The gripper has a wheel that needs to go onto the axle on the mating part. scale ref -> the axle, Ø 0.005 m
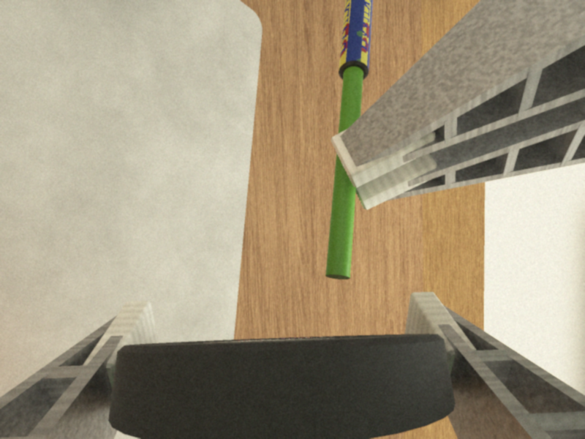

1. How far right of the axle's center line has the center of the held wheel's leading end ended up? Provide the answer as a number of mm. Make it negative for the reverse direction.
-9.3

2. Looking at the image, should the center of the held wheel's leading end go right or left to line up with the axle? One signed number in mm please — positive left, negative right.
-9.3

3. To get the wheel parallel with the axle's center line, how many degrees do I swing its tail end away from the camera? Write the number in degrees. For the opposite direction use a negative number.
-1

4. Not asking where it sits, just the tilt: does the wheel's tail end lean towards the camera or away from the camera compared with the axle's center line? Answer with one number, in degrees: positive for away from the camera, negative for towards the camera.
1
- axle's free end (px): (337, 277)
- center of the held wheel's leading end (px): (283, 338)
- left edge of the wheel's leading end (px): (138, 344)
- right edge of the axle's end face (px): (349, 278)
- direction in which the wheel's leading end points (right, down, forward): [-0.03, -0.94, 0.33]
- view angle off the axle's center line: 80°
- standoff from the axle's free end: 13.1 mm
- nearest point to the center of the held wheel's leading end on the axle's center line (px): (332, 345)
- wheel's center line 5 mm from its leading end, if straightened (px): (279, 367)
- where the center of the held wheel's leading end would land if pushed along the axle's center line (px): (291, 270)
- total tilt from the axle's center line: 9°
